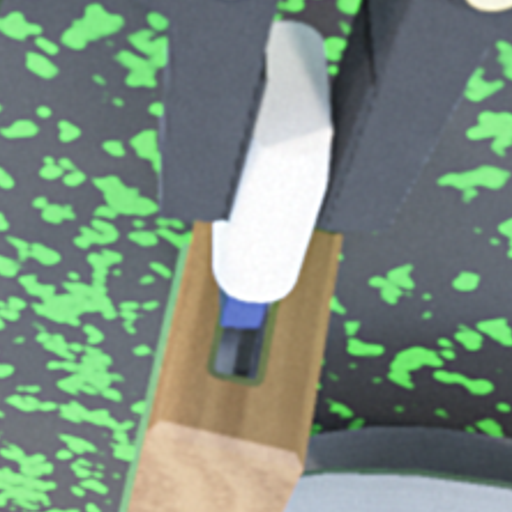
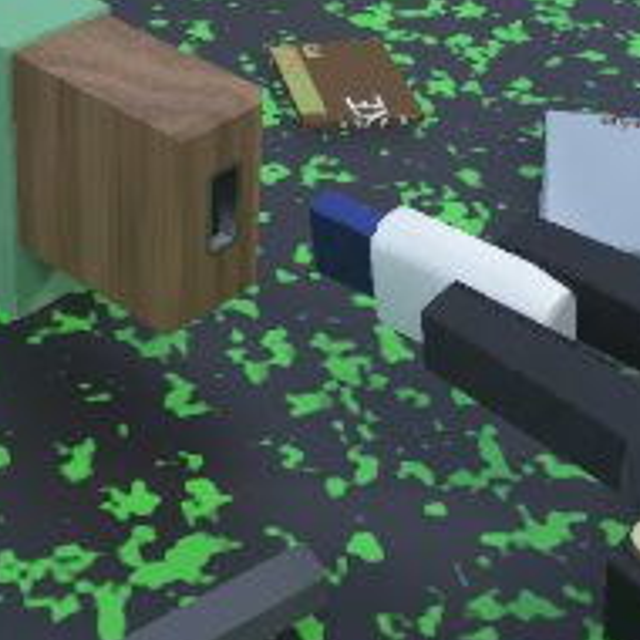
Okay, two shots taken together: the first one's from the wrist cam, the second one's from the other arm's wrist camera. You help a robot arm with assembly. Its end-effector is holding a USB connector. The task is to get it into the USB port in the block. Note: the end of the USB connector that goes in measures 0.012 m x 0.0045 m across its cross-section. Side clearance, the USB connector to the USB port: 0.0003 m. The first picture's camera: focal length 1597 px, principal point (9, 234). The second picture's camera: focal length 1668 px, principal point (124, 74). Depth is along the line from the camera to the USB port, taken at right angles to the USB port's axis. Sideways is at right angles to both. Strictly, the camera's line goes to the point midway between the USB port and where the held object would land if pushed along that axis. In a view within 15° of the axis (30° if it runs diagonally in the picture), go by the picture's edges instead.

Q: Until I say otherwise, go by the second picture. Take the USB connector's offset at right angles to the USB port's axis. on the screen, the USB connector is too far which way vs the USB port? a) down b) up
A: b
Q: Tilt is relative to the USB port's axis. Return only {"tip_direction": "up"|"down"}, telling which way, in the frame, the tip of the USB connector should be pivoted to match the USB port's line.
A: {"tip_direction": "up"}
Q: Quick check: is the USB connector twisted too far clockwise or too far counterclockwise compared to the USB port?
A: counterclockwise
